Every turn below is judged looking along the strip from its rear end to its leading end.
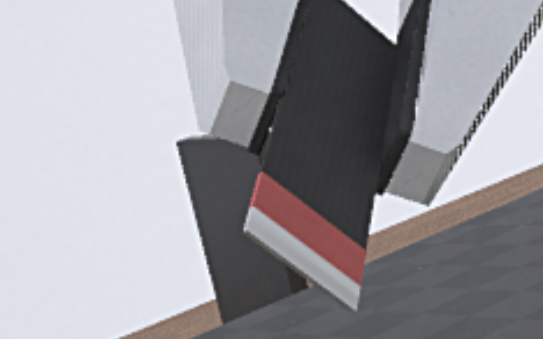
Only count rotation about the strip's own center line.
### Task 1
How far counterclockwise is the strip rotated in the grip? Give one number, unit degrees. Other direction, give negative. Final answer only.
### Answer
24

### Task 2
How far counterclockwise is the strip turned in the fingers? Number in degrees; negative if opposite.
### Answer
24
